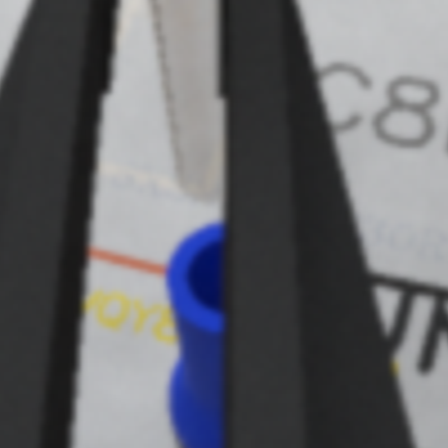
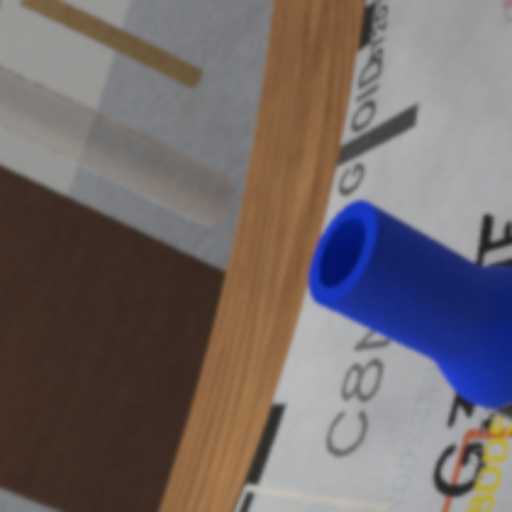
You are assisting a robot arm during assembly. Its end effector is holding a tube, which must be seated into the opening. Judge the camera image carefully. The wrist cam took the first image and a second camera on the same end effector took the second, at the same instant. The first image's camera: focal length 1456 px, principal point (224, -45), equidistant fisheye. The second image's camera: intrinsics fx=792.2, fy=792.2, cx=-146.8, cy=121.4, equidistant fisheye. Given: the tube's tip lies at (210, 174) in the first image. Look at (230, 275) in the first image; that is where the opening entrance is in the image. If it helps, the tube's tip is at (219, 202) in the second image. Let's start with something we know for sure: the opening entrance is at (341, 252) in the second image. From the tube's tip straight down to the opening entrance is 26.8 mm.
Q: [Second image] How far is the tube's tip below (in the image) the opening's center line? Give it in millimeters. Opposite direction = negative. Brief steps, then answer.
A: Tip at (219, 202), opening at (341, 252)
Gap along the axis ≈ 26.8 mm
Pushed straight in, it lands at (336, 261)
Its miss has a component of 10.8 px toward the bottom of the picture
Scale that way ≈ 5.56 px/mm
Offset = 10.8 / 5.56 = 1.9 mm
=> 1.9
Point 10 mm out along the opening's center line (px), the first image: (227, 242)
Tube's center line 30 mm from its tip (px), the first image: (193, 44)
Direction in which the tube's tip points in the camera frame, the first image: [0.06, 0.67, 0.74]
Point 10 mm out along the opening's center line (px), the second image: (300, 230)
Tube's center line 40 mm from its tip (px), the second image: (14, 103)
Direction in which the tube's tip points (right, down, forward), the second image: [0.90, 0.42, -0.10]
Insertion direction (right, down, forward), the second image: [0.90, 0.42, -0.10]
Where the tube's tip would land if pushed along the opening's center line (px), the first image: (222, 267)
